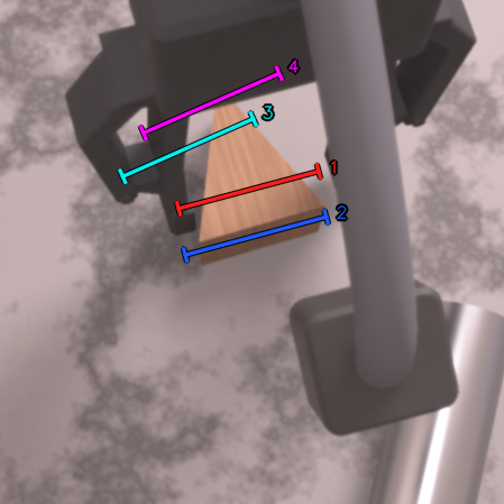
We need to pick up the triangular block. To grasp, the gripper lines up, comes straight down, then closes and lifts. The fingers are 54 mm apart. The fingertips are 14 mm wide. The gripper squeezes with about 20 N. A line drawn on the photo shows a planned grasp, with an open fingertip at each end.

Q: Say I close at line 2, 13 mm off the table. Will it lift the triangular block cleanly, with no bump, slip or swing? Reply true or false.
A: true
